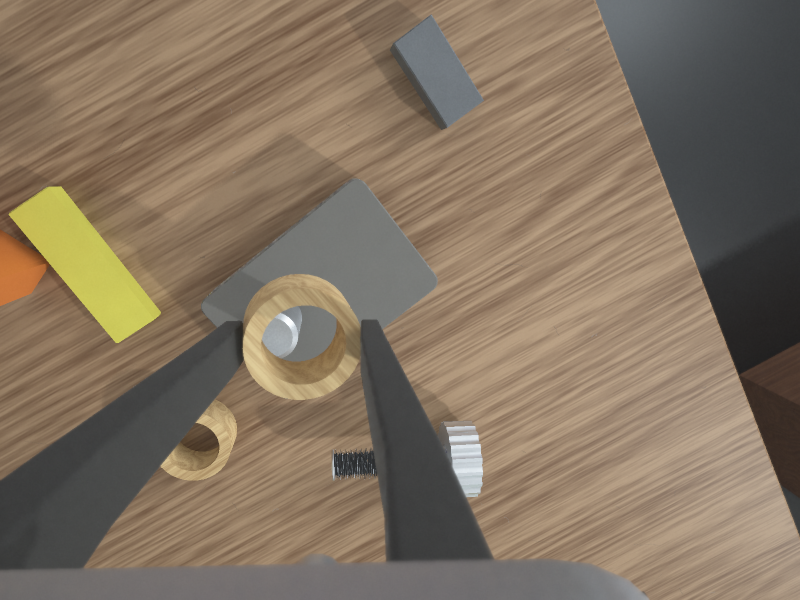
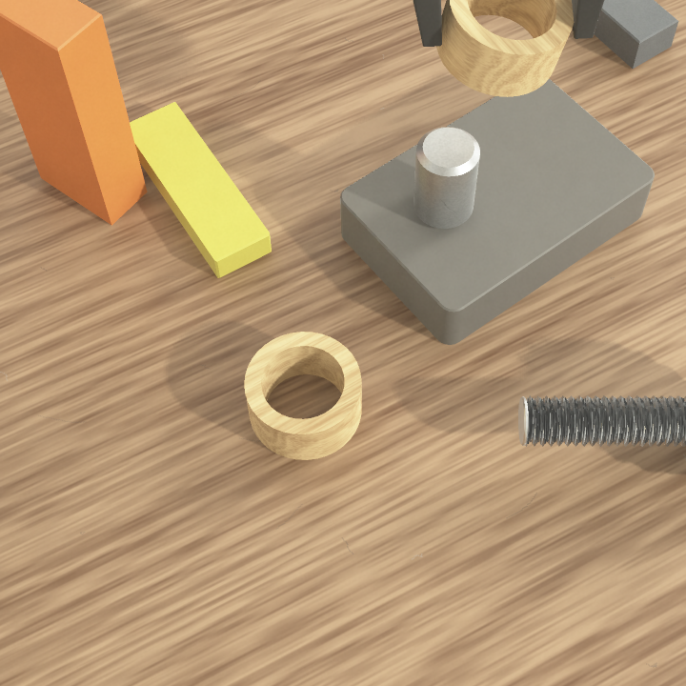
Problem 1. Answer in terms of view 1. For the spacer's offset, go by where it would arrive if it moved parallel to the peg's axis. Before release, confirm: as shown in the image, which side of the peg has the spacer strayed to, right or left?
Right

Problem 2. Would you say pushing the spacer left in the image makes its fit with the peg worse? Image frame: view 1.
No

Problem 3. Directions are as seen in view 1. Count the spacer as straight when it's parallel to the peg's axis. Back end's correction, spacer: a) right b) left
b

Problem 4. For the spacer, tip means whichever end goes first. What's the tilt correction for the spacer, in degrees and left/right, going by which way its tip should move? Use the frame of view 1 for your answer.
9° right

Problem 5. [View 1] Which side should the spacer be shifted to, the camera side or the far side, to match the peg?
The far side, 16.8 mm.

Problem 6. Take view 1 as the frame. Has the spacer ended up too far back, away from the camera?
No

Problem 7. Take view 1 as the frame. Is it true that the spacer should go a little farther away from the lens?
Yes
